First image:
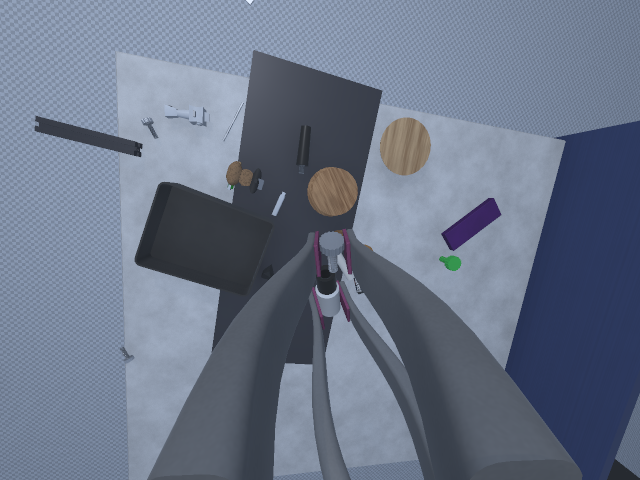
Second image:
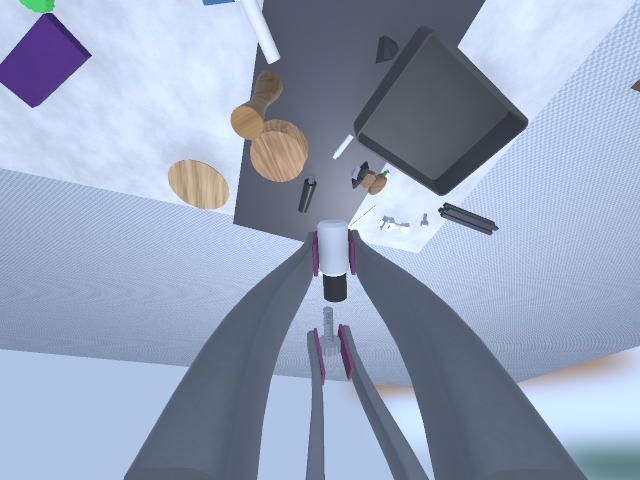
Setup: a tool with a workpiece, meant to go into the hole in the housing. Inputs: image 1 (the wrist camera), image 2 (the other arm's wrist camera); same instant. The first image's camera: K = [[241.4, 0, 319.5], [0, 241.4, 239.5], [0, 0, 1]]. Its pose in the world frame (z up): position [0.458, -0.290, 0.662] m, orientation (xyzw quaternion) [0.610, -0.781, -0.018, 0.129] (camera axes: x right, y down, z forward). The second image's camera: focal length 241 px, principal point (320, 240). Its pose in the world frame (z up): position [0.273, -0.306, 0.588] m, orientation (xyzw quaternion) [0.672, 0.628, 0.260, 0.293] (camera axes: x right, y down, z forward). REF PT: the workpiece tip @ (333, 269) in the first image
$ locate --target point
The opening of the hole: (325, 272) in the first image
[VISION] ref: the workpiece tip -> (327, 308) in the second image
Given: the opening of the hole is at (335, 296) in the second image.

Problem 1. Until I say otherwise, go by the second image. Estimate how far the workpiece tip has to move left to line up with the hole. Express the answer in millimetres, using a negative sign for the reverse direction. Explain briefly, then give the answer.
Tip at (327, 308), hole at (335, 296)
Gap along the axis ≈ 5.6 mm
Pushed straight in, it lands at (327, 300)
Its miss has a component of 8.1 px left
Scale that way ≈ 1.7 px/mm
Offset = 8.1 / 1.7 = 4.8 mm
Answer: -4.8
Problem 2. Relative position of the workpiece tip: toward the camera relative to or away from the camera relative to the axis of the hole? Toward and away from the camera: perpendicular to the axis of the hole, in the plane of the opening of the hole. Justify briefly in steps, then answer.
The second image: tip at (327, 308), hole at (335, 296)
The first image: tip at (333, 269), hole at (325, 272)
Let g be the gap along the axis, d the offset away from the second image's camera, and s the offset to the right in the second image
s ≈ -4.8 mm
In the second image it looks 6.6 mm out along the axis: 0.88 g - 0.47 d - 0.01 s = 6.6
In the first image it looks 1.3 mm out along the axis: 0.62 g + 0.78 d - 0.12 s = 1.3
Solving: g = 5.6 mm, d = -3.5 mm
Answer: toward
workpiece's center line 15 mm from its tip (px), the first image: (332, 254)
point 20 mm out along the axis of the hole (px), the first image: (322, 252)
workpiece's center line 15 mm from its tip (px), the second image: (328, 331)
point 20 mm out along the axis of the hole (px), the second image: (336, 326)
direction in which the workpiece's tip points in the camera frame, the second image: [-0.04, -0.98, -0.21]
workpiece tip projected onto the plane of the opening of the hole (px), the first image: (333, 274)
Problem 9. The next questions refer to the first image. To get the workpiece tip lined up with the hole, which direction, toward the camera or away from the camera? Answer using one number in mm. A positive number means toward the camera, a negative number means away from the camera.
-2.6
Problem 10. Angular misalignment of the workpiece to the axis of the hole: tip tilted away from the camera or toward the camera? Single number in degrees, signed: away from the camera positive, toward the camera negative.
2
